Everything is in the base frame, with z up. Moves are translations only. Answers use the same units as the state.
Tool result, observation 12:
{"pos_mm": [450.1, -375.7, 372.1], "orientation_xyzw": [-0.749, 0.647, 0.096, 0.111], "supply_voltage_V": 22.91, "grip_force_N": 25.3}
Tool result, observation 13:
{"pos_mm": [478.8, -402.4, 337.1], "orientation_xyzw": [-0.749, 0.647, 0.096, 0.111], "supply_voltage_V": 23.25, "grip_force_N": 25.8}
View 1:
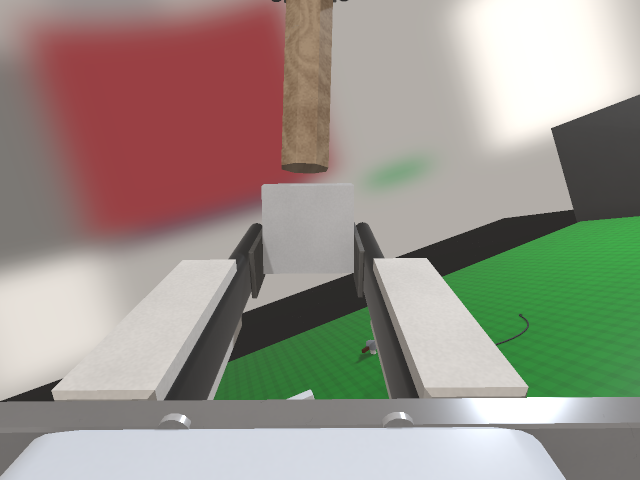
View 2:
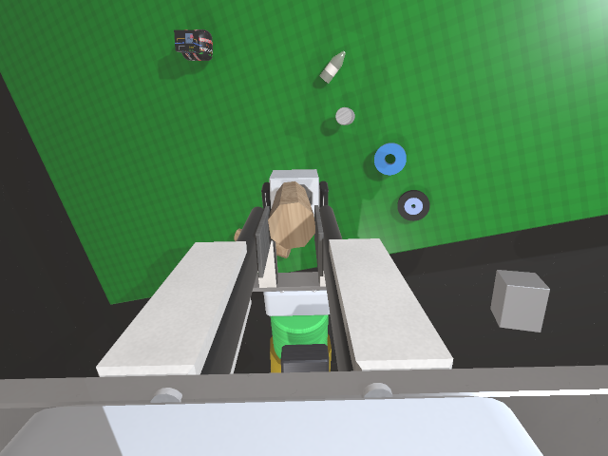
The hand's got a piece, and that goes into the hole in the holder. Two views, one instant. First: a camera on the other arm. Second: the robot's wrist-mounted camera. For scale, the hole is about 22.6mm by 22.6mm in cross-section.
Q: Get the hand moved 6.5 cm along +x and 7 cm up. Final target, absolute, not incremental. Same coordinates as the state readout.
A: [543.8, -402.4, 407.1]
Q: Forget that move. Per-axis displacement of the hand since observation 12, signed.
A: [28.7, -26.7, -35.0]
